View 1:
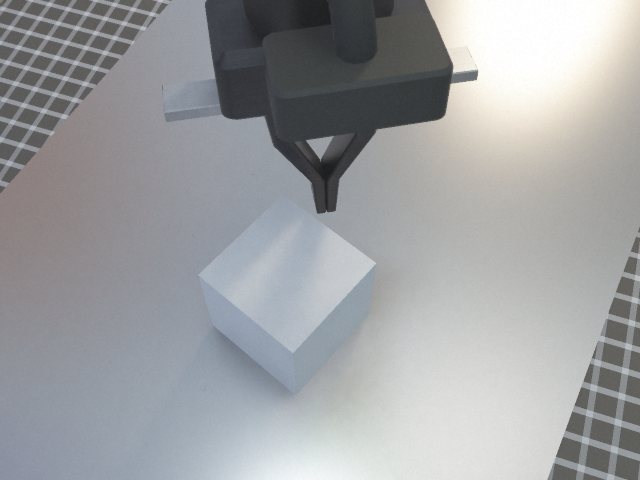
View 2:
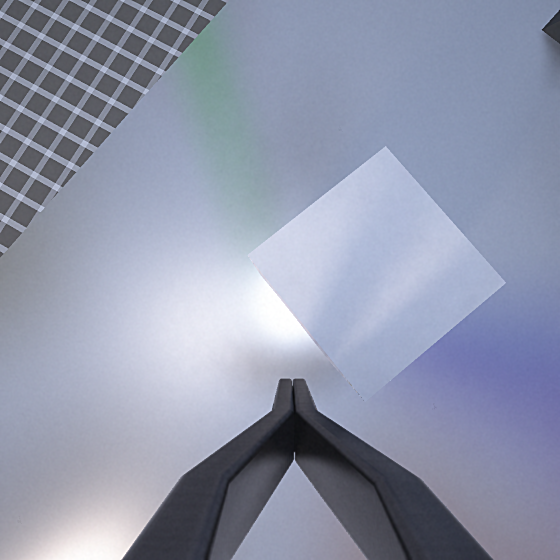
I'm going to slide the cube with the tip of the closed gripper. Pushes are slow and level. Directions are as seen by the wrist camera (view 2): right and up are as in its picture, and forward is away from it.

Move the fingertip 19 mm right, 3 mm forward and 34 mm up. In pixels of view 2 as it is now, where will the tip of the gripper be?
(341, 306)

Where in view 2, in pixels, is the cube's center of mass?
(353, 278)

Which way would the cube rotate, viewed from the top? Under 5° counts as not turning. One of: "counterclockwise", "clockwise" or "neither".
neither

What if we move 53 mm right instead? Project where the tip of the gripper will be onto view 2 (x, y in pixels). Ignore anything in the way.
(438, 400)
